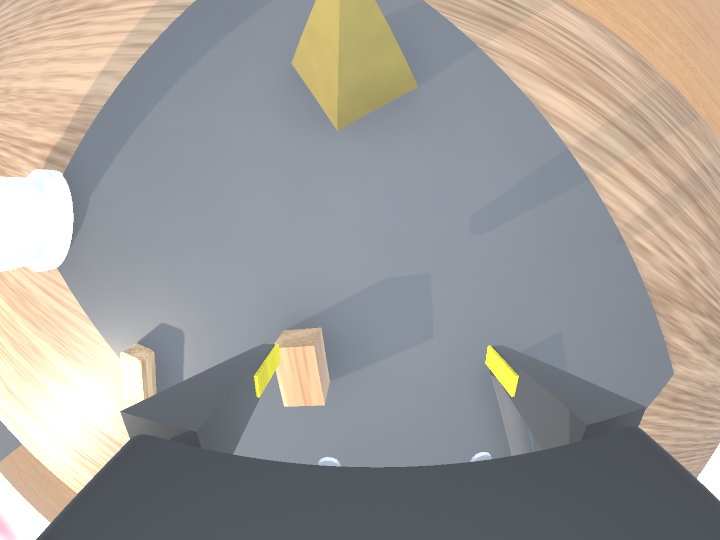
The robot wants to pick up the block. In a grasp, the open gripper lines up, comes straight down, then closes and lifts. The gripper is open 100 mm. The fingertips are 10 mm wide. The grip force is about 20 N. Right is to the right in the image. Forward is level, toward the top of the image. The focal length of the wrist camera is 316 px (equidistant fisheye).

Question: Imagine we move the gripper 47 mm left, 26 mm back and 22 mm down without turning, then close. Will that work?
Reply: Yes
